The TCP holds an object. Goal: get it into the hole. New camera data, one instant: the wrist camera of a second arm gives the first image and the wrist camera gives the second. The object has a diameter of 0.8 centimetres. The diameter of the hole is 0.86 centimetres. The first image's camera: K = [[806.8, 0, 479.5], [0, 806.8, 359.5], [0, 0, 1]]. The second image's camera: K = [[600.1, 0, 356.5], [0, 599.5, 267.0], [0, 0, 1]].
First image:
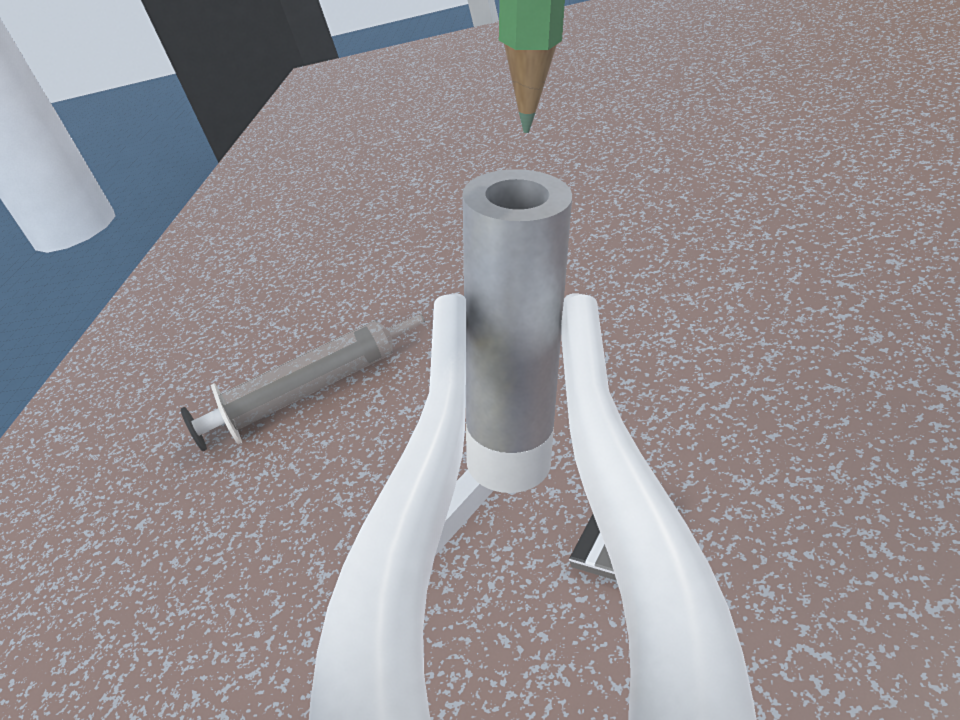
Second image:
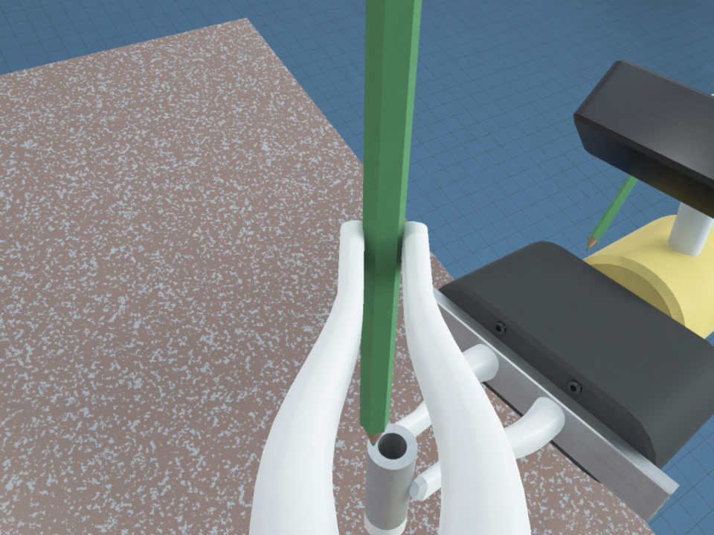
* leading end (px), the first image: (526, 132)
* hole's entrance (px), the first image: (517, 193)
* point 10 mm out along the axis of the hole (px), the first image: (519, 122)
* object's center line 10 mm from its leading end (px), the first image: (529, 57)
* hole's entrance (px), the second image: (392, 445)
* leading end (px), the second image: (373, 444)
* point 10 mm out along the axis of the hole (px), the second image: (394, 427)
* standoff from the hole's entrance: 5.9 mm
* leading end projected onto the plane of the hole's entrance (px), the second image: (372, 455)
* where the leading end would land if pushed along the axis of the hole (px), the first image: (524, 172)
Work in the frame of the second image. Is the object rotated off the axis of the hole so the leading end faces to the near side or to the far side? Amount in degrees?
0 degrees
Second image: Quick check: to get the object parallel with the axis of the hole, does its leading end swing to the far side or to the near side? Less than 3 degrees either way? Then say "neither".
neither
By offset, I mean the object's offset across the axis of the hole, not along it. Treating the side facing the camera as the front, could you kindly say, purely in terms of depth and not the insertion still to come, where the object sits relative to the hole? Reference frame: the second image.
In front of it
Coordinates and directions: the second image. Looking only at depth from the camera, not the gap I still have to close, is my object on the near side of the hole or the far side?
It's on the near side.
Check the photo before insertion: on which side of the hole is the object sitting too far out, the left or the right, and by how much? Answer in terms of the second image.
The left, 5.4 mm
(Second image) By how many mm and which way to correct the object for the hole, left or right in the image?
5.4 mm right
